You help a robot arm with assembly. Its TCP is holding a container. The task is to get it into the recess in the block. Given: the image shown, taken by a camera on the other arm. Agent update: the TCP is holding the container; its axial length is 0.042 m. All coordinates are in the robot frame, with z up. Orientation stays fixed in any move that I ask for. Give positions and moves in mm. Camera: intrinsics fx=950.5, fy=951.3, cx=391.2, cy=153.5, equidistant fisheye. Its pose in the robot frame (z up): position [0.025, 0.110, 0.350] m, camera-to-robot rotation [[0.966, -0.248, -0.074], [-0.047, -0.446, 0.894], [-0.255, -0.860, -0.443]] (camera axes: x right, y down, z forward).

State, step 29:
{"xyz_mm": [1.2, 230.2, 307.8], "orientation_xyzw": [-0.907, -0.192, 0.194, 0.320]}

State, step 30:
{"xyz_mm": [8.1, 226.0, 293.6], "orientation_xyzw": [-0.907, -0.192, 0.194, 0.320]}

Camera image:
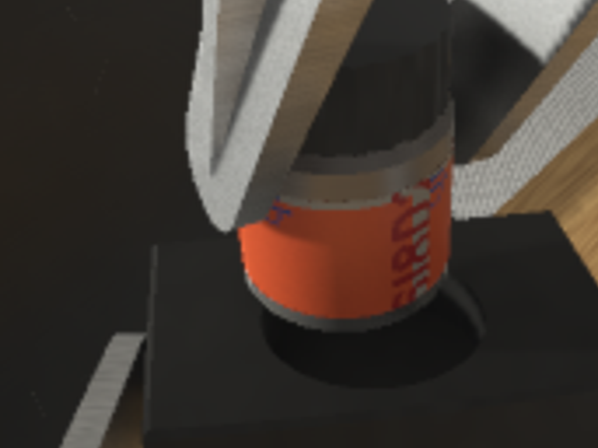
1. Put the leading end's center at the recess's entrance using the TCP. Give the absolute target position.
[10.7, 219.1, 288.9]
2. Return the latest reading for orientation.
[-0.907, -0.192, 0.194, 0.320]
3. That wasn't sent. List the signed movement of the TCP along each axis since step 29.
[6.9, -4.2, -14.2]
